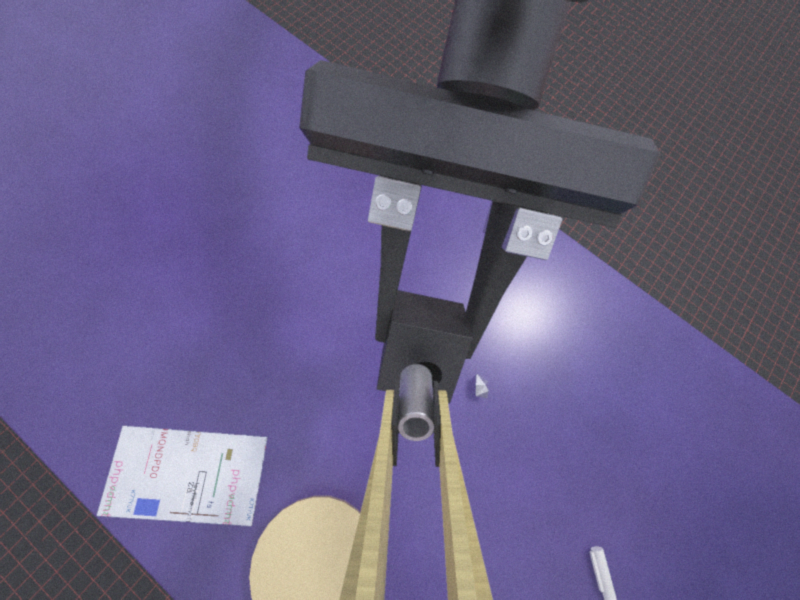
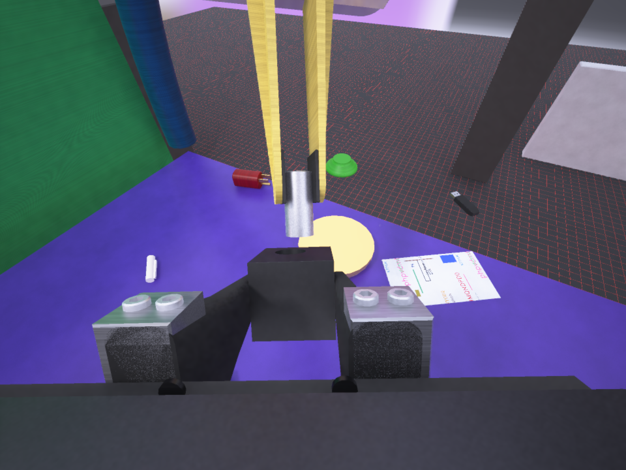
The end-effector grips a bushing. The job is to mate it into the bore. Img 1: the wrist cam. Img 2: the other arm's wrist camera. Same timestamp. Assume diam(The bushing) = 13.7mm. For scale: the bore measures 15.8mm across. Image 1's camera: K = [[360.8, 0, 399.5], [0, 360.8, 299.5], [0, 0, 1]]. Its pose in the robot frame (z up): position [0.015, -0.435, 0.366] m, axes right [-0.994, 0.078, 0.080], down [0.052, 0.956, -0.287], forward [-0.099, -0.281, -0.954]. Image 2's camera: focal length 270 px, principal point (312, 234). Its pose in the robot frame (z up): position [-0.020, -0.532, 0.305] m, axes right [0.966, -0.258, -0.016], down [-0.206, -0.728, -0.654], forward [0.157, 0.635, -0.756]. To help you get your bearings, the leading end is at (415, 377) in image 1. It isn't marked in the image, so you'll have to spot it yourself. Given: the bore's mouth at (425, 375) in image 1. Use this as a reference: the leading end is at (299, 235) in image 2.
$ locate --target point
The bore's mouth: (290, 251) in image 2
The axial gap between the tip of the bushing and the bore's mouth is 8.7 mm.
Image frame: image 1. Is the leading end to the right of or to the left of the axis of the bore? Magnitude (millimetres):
Left, 4 mm
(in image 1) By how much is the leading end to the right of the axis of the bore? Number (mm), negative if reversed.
-4
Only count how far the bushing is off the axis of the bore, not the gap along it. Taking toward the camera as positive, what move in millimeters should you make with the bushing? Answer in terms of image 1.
-6 mm
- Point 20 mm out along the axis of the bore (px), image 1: (426, 405)
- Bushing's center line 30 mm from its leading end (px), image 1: (416, 427)
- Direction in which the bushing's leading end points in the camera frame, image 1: [0.04, -0.41, 0.91]
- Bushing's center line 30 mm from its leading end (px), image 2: (297, 172)
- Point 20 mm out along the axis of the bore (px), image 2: (288, 212)
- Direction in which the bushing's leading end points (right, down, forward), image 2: [0.03, 0.99, 0.13]
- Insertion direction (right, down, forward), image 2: [0.04, 0.99, 0.11]
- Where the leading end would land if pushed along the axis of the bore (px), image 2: (300, 252)
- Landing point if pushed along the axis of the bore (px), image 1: (415, 365)
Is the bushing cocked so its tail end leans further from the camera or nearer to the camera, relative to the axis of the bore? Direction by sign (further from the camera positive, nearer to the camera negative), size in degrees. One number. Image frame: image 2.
-1.3
